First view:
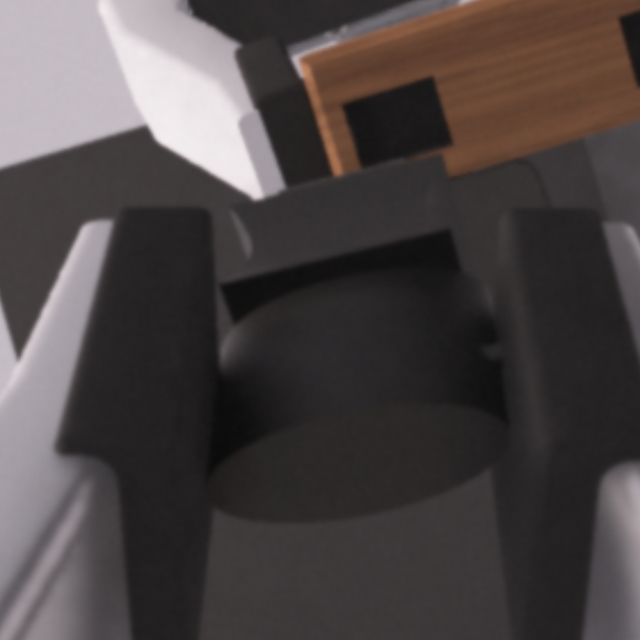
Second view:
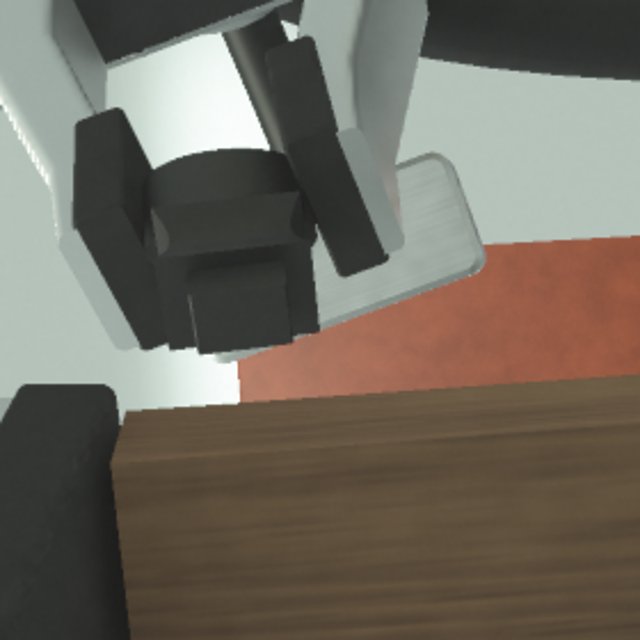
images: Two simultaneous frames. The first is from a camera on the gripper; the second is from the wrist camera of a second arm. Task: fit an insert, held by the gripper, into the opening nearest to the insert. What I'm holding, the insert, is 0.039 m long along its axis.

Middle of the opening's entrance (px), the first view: [397, 124]
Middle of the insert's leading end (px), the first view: [354, 213]
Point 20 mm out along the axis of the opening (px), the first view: [392, 140]
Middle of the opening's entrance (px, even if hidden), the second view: [263, 502]
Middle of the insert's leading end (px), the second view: [242, 320]
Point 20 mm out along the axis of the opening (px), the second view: [262, 436]
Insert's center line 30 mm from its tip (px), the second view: [227, 208]
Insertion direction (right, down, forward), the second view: [0.15, 0.30, -0.94]
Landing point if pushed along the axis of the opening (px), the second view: [237, 492]
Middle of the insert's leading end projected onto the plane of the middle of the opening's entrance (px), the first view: [384, 136]
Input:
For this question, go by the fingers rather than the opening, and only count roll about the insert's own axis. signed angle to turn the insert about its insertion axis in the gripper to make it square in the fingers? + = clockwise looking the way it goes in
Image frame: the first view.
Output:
+16°
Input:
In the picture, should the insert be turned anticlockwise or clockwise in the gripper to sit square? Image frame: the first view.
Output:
clockwise
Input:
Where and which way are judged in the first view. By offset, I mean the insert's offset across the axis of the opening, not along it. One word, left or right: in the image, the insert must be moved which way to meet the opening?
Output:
right
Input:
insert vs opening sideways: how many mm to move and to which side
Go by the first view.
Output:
1.7 mm, right
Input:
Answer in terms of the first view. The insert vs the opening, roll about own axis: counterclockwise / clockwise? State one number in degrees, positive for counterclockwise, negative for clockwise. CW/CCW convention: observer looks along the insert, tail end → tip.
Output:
-3
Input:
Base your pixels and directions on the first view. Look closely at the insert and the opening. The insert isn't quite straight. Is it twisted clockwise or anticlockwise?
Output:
clockwise
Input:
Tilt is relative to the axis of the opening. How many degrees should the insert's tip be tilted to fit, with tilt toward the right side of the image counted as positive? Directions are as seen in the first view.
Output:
4°
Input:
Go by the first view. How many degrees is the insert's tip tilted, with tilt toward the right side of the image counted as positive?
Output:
-4°
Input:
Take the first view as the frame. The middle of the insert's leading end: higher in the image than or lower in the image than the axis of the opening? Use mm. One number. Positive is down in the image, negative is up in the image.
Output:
1.6
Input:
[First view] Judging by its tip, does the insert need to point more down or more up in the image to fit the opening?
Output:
down
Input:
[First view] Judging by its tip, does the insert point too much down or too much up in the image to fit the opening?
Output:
up
